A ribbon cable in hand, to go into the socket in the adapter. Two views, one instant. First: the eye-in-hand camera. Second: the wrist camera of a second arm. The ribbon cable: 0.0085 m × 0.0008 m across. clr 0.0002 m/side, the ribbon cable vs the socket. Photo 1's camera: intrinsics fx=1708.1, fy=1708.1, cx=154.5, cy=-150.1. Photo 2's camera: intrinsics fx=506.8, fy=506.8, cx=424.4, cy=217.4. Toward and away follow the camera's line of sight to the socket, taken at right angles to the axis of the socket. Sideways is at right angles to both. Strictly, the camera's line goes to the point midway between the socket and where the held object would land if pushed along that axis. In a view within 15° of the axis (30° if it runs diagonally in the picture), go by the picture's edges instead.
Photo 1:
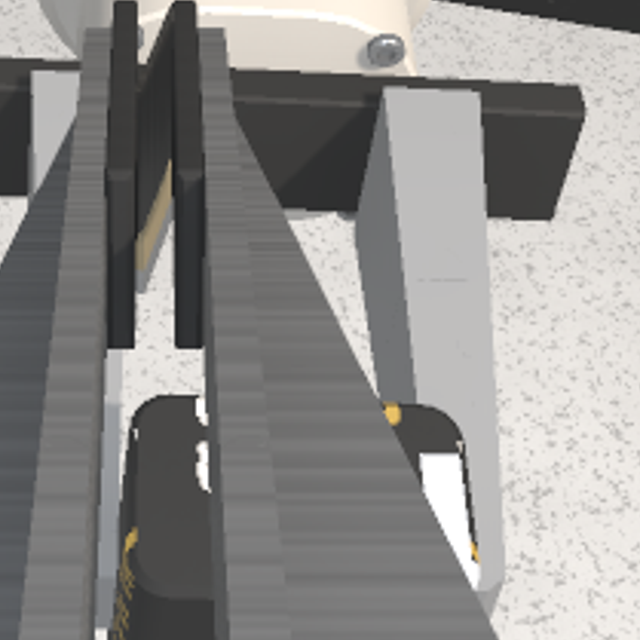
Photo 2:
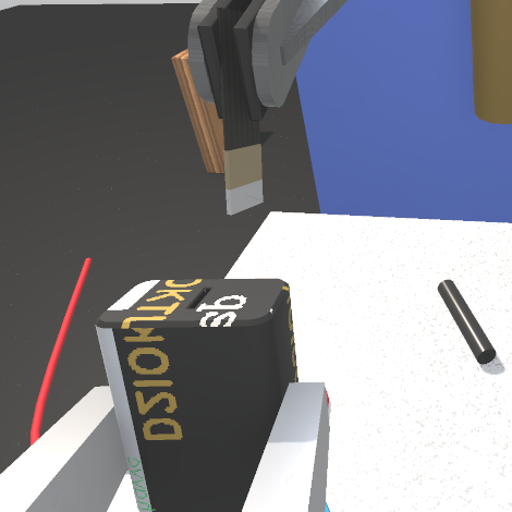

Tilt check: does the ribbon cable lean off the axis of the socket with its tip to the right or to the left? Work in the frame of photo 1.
Right

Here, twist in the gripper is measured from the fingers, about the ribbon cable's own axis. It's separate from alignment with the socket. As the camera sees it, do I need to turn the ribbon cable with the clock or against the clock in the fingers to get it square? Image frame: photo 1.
against

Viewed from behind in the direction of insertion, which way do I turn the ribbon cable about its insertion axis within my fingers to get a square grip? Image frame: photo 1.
Anticlockwise

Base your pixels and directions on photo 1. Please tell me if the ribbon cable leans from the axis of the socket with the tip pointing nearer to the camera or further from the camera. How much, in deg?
2 deg further

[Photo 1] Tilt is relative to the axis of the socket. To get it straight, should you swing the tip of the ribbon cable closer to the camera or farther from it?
closer

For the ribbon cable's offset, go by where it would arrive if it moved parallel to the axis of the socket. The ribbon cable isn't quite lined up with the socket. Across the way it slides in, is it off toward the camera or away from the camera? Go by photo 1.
away

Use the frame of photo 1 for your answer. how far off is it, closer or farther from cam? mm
farther, 8.6 mm

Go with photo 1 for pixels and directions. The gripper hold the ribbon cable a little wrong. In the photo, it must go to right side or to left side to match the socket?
Right side

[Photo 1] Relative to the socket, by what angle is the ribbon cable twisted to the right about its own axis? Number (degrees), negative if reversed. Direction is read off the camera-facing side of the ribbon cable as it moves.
-18
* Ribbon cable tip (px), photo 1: [155, 252]
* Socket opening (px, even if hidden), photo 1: [301, 496]
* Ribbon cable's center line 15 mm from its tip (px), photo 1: [155, 158]
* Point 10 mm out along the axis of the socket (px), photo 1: [315, 448]
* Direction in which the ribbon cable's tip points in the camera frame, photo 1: [0.00, 0.69, 0.72]
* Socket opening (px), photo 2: [199, 297]
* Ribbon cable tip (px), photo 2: [245, 208]
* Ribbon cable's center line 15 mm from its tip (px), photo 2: [241, 114]
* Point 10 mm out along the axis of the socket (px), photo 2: [192, 250]
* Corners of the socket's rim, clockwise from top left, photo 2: [205, 287], [211, 287], [193, 307], [187, 308]
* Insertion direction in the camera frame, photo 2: [0.01, 0.95, 0.31]
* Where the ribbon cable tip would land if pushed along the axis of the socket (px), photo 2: [259, 326]
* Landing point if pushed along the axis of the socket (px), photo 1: [140, 371]
